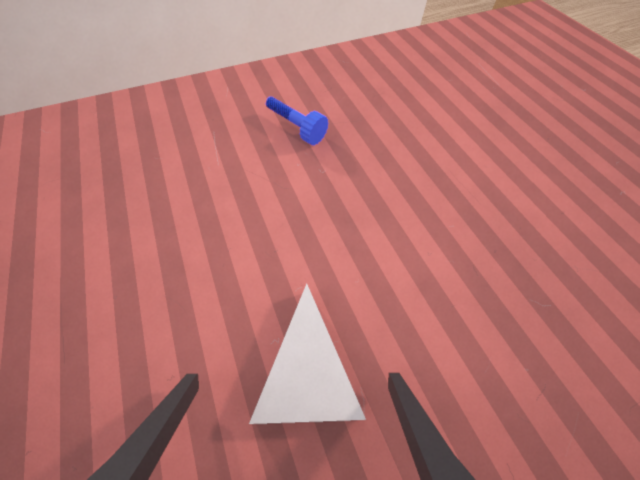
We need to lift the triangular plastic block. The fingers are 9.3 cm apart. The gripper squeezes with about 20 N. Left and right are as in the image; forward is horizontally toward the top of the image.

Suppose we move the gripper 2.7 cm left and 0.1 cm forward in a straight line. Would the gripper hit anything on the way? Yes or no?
Yes
